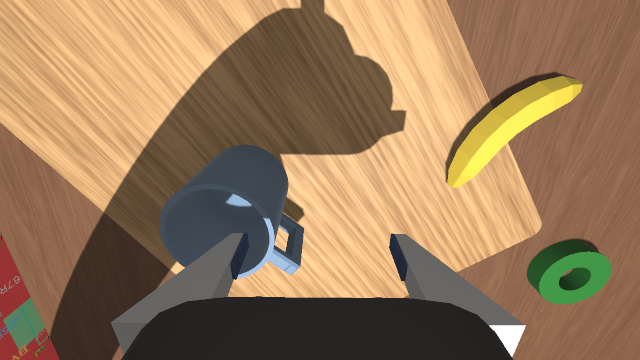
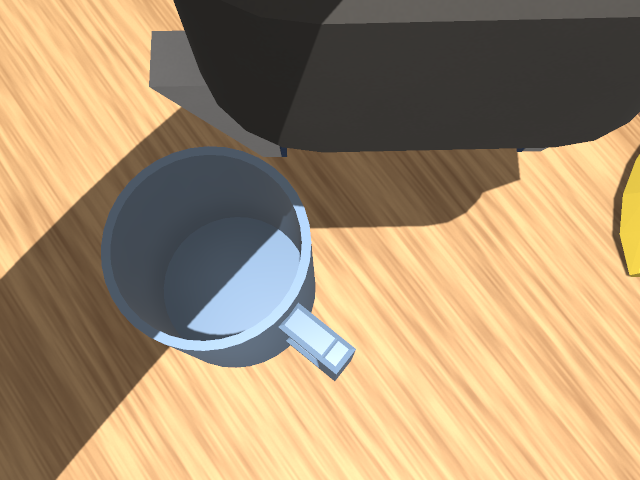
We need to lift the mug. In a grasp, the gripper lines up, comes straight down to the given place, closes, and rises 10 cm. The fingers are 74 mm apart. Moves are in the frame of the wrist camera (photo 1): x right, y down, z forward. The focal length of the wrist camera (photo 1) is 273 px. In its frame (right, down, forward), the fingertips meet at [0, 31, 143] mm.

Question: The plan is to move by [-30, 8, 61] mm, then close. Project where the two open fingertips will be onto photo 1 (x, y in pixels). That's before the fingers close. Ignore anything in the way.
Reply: [229, 232] and [328, 232]

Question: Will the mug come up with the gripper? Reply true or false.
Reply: true
